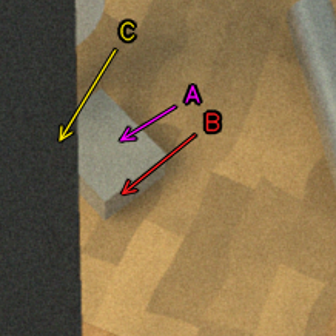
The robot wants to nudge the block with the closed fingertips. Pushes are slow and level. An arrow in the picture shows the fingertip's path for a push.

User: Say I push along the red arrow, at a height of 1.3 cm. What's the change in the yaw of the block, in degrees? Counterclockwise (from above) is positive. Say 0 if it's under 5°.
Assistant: -44

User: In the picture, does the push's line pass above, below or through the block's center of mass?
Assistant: Below it

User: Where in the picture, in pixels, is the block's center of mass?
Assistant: (102, 154)

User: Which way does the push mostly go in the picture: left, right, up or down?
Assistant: left

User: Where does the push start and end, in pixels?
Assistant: From (194, 135) to (122, 193)
